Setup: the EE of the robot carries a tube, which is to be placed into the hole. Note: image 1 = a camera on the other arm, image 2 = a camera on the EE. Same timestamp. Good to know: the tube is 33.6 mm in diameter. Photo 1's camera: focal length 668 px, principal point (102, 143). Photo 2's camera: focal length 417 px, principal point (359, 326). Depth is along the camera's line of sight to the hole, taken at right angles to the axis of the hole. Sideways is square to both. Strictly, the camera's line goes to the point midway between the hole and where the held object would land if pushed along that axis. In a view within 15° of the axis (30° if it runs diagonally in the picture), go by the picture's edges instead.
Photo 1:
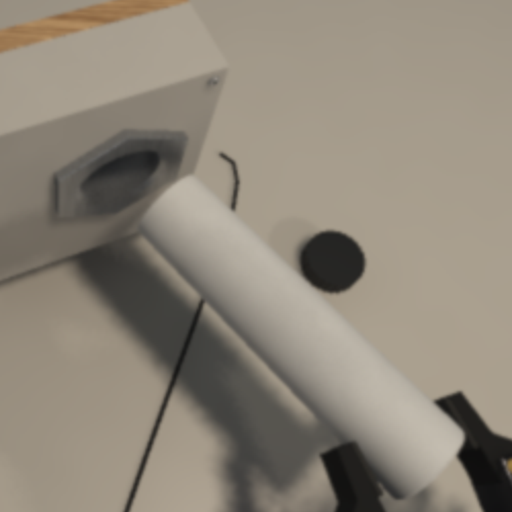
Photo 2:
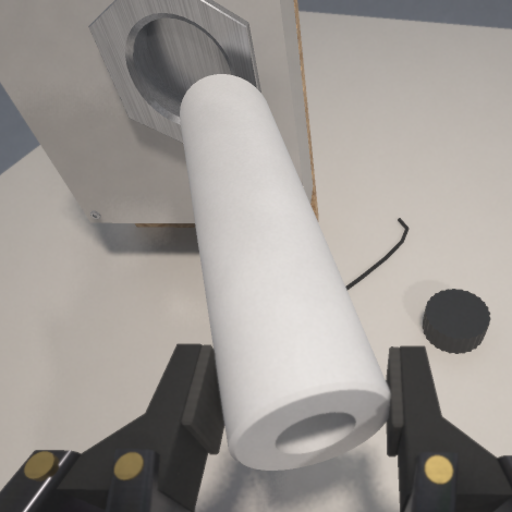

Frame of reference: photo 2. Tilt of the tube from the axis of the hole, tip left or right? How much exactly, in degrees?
Left, 15°
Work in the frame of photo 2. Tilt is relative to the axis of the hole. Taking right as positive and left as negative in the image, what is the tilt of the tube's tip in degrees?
-15°
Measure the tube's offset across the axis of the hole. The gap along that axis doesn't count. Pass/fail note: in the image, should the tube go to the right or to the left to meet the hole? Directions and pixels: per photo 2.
To the left
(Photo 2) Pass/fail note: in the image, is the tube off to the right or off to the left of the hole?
Off to the right
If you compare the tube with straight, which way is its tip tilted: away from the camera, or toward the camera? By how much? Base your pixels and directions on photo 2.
Away from the camera, 13 degrees
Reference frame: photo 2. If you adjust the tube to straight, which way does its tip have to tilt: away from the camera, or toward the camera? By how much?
Toward the camera, 13 degrees
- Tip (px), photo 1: (167, 204)
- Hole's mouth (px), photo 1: (122, 179)
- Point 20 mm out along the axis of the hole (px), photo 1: (141, 221)
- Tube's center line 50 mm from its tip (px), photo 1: (255, 292)
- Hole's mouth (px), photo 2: (182, 76)
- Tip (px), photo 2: (227, 122)
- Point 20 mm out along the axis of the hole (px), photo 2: (167, 101)
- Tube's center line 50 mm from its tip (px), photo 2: (249, 198)
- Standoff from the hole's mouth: 12.0 mm
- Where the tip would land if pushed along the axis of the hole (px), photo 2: (233, 107)
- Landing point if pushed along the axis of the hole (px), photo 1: (155, 180)
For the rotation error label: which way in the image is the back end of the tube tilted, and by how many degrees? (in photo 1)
Right, 18°
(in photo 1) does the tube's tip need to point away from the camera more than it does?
yes
